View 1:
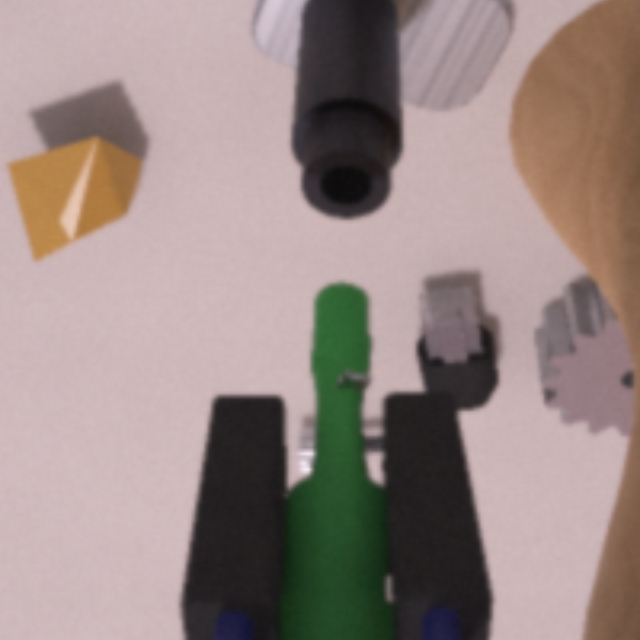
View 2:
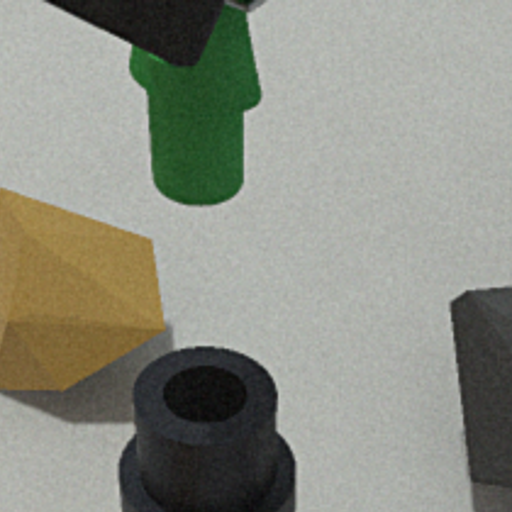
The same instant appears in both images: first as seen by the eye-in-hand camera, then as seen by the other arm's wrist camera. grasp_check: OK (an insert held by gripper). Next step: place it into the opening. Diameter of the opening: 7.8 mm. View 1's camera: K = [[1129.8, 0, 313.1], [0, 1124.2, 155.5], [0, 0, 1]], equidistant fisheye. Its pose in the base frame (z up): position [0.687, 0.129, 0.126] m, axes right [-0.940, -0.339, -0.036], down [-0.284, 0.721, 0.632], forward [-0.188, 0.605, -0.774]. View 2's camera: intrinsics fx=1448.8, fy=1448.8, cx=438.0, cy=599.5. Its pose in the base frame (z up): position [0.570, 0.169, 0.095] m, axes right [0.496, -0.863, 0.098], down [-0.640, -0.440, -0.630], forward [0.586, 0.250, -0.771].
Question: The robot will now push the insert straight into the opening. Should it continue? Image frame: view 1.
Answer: Yes. It's lined up and straight, so push it straight in.
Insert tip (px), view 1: (342,300)
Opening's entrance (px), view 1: (346,185)
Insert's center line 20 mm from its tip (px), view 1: (339,422)
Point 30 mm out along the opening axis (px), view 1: (342,340)
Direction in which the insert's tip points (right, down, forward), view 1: [0.03, -0.63, 0.77]
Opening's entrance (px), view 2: (205,394)
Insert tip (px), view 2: (198,180)
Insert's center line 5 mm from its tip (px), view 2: (196,125)
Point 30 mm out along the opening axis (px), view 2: (195,104)
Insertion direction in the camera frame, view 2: [-0.10, 0.63, 0.77]
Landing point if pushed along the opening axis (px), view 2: (205,392)
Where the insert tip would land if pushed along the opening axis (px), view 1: (345,185)
